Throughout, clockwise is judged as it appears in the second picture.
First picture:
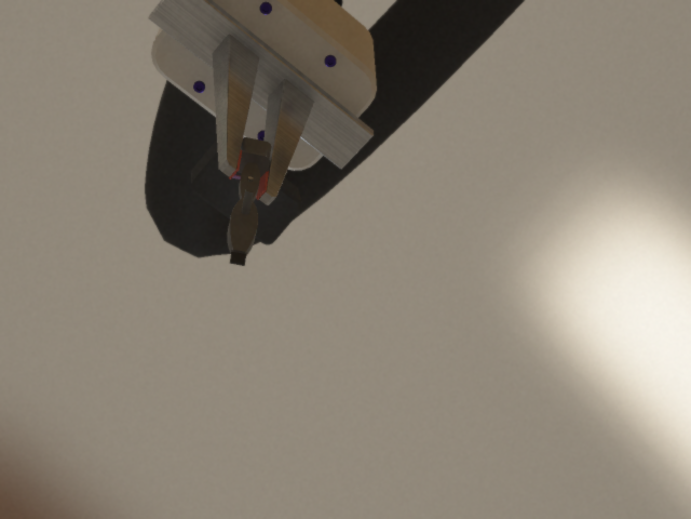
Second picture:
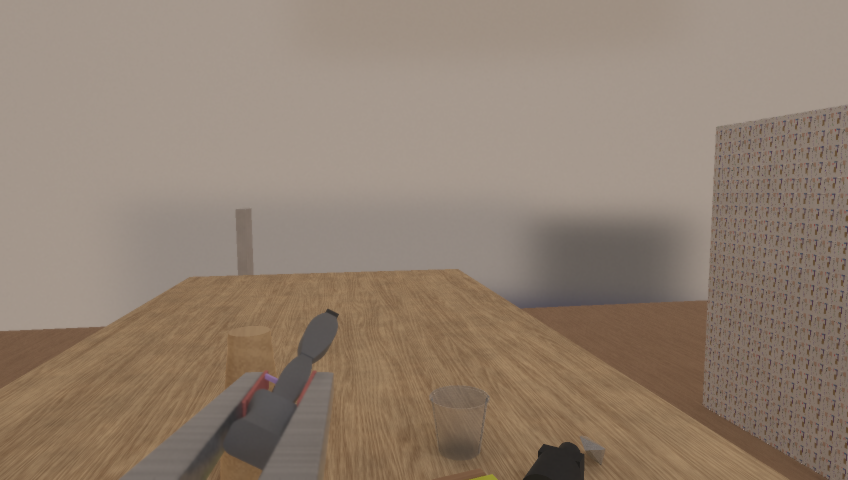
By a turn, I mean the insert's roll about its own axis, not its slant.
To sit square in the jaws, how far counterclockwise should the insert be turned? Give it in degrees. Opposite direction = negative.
28
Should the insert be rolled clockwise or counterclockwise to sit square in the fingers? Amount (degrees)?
Counterclockwise, 28°
